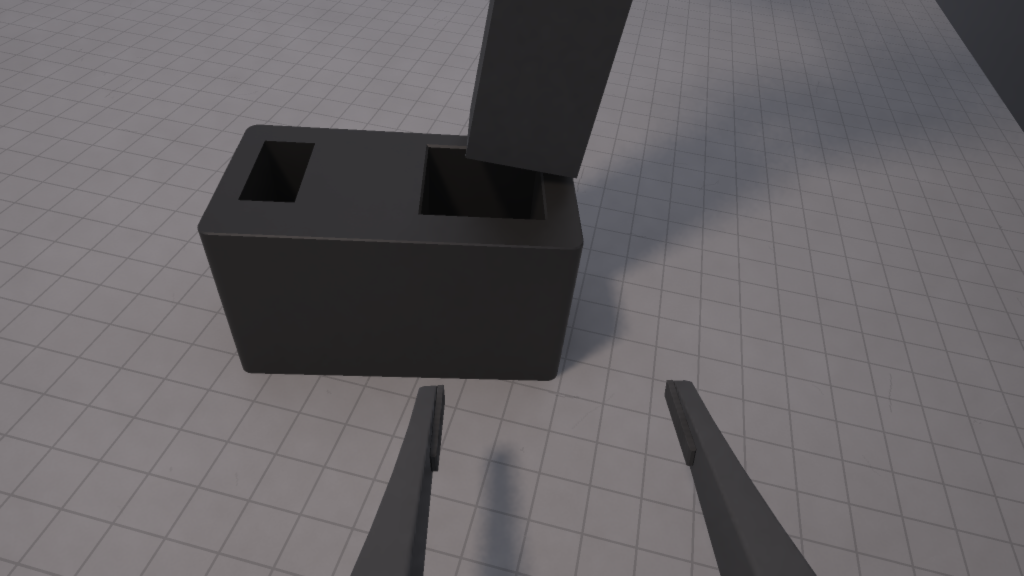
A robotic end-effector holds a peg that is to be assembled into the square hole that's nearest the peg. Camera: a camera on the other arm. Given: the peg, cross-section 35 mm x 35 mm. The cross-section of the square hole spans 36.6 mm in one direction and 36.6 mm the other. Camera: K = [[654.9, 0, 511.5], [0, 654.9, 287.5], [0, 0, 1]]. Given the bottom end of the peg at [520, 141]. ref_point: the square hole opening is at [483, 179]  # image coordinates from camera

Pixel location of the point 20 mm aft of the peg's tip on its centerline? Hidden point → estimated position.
[534, 83]
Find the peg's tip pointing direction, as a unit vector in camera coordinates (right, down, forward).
[-0.21, 0.75, 0.62]
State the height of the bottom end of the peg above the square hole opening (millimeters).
4.6 mm
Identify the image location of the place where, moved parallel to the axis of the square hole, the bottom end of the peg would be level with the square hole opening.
[519, 153]
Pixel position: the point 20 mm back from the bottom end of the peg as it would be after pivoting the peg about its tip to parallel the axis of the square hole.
[526, 84]
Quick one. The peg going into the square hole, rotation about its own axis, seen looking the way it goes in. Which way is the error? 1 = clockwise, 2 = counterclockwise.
1
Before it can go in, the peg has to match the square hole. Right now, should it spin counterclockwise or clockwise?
counterclockwise
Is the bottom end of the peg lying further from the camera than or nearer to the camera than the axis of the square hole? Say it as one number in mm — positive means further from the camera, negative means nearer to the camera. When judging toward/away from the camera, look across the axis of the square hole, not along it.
16.9
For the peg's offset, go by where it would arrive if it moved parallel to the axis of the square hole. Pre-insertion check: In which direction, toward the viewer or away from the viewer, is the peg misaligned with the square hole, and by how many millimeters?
Away from the viewer, 16.9 mm
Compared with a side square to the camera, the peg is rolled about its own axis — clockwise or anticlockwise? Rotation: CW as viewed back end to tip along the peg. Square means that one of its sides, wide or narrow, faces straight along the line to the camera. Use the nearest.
Anticlockwise
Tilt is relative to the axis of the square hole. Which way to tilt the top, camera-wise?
Toward the camera.
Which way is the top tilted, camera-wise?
Away from the camera.
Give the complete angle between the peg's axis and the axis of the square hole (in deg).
9°
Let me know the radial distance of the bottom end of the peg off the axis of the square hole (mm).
20.0 mm
